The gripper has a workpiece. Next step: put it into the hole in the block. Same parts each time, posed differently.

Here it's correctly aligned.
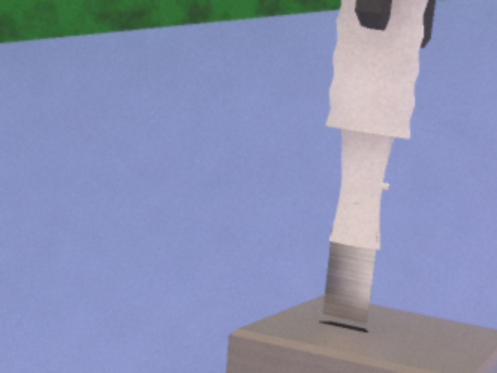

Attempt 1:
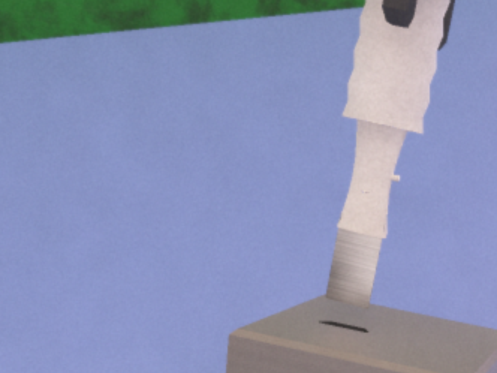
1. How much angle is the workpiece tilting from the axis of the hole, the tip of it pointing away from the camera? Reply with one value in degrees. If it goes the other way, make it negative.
-1.5

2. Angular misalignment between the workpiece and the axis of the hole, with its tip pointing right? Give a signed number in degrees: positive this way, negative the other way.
-4.1

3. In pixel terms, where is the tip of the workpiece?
[347, 303]

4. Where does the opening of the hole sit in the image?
[345, 326]

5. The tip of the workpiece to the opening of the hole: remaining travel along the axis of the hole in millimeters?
3.3 mm

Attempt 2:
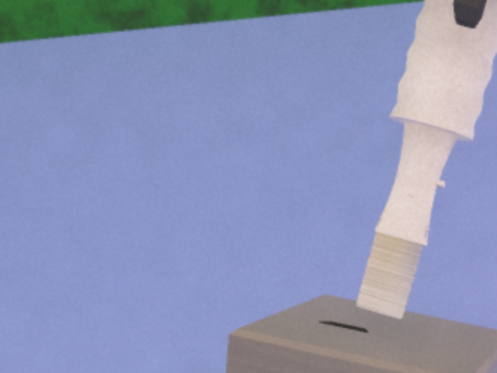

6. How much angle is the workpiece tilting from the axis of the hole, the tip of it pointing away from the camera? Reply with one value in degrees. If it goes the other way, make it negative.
-8.9

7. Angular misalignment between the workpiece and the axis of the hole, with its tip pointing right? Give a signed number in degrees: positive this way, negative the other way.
-8.6

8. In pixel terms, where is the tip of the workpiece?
[379, 312]

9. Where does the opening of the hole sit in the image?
[345, 326]

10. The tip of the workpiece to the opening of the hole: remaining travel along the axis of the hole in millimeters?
4.7 mm

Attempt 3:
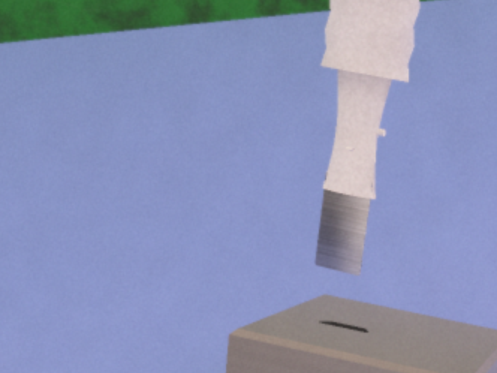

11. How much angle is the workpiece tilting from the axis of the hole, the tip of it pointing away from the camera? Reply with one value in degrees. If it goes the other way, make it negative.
+2.7

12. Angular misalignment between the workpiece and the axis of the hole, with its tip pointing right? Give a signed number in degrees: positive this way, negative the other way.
-1.0

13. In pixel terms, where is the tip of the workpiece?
[338, 269]

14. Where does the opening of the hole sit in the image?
[345, 326]

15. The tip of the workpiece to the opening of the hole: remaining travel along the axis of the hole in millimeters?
11.5 mm

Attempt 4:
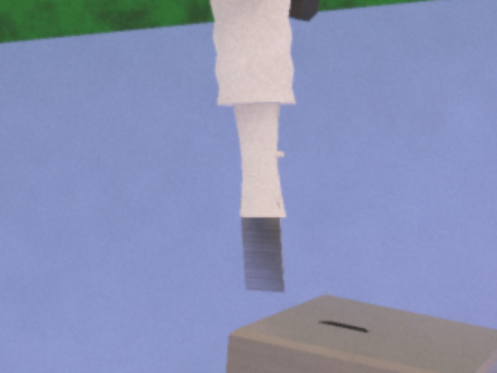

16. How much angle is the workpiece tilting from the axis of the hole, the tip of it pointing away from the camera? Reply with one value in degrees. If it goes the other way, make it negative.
-3.8

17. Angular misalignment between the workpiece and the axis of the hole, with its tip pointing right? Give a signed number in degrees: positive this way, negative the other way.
+8.5

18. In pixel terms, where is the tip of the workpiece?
[267, 290]

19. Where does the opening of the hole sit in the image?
[345, 326]

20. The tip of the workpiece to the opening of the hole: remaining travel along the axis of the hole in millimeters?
3.9 mm

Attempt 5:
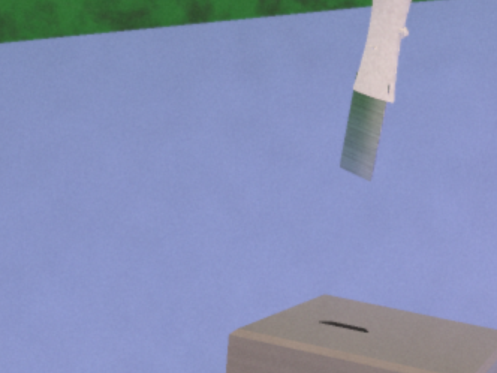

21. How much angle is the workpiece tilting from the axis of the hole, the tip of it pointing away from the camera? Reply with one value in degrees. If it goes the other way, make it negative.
+7.2

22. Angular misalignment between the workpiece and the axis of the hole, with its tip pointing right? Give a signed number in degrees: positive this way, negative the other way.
-4.2

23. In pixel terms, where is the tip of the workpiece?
[357, 174]

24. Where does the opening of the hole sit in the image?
[345, 326]

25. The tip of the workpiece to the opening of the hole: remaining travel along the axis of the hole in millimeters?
29.3 mm

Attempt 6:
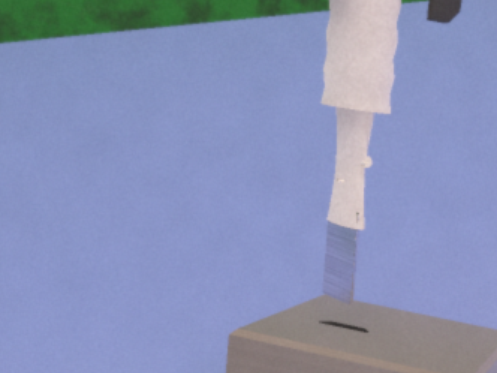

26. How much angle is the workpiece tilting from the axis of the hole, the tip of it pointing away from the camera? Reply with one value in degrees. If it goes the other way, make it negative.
+2.2

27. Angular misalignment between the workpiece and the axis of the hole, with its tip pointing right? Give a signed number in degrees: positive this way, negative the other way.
+1.5

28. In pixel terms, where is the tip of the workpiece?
[339, 298]

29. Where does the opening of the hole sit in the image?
[345, 326]

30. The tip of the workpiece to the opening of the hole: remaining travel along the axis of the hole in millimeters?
5.5 mm

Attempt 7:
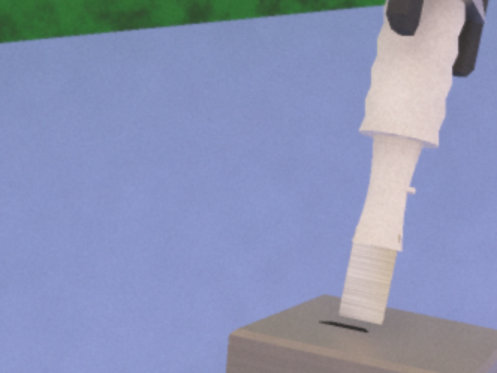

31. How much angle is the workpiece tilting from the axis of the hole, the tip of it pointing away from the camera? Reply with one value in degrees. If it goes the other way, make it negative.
-11.2

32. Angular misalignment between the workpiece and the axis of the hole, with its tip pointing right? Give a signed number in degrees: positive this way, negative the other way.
-4.7

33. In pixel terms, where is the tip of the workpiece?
[361, 320]

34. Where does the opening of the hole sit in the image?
[345, 326]

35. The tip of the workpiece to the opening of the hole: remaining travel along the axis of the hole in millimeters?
1.8 mm
